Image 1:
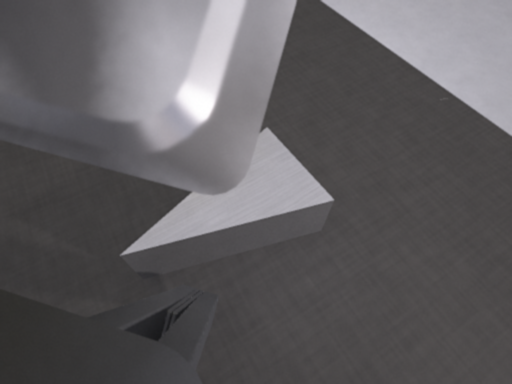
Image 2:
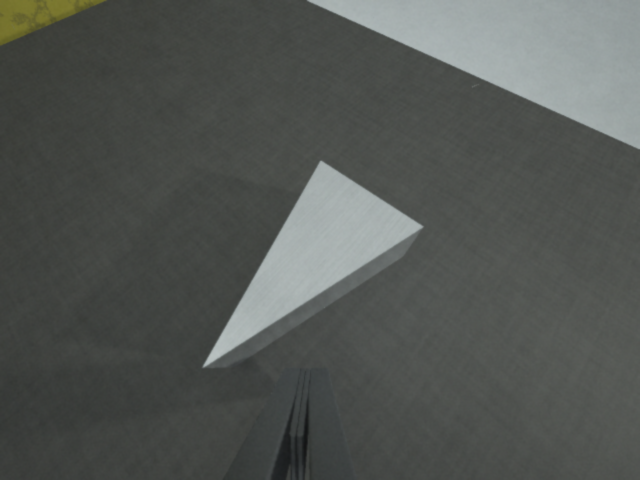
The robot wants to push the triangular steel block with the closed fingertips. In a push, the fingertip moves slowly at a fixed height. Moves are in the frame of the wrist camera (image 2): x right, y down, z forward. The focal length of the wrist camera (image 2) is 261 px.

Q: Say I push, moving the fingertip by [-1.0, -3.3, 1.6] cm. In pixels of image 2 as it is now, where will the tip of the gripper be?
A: [288, 301]

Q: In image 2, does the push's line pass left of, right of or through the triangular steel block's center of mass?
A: Left of it

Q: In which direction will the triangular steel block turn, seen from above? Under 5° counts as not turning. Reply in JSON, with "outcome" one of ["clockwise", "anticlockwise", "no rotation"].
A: {"outcome": "clockwise"}
